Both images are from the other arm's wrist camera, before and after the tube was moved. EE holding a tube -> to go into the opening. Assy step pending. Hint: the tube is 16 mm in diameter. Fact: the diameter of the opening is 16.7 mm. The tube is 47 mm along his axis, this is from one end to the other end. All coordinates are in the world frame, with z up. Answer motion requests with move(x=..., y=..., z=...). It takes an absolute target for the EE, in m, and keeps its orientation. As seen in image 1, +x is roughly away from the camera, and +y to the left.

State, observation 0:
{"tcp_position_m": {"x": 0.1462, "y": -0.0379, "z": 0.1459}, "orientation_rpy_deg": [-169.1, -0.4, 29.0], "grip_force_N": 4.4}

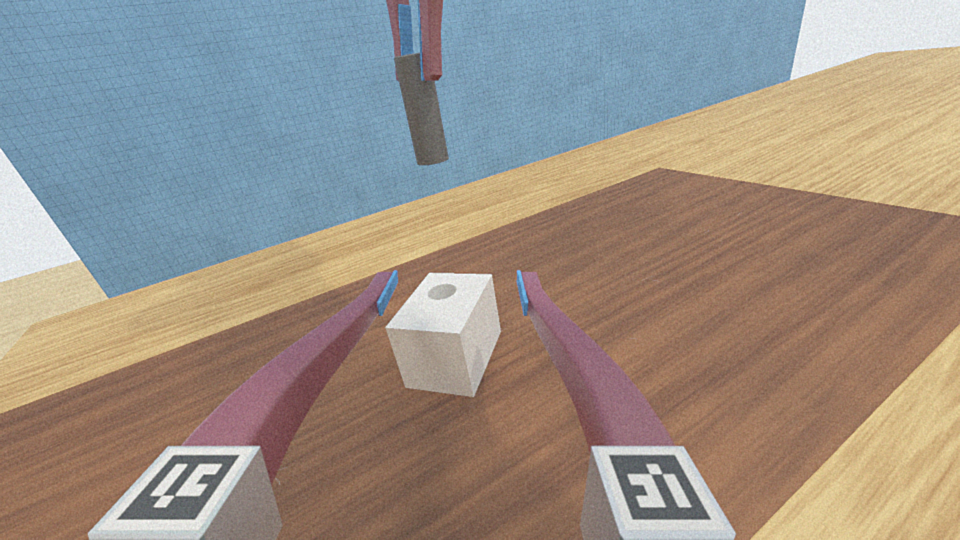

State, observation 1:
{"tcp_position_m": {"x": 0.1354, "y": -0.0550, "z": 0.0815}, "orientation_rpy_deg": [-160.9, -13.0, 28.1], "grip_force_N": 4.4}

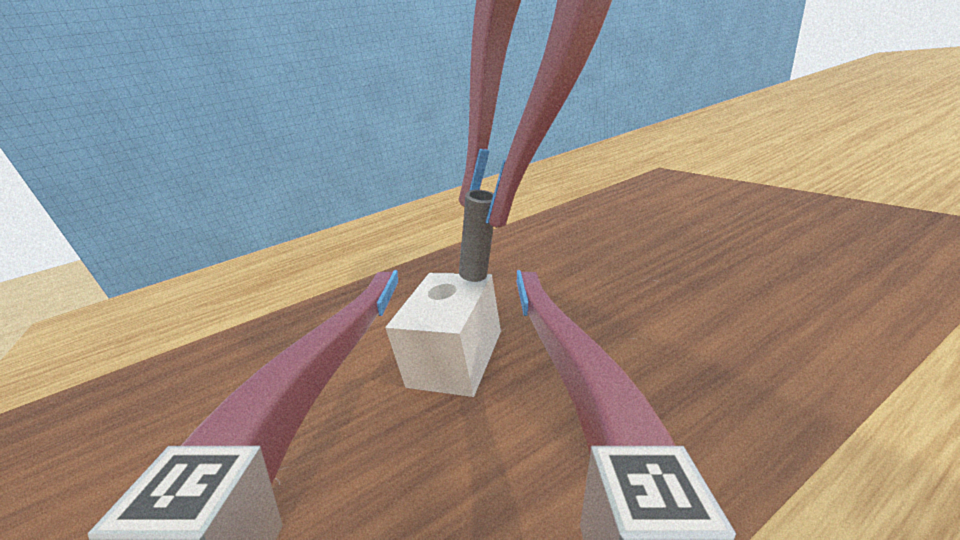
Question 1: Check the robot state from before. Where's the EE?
{"x": 0.1354, "y": -0.0550, "z": 0.0815}
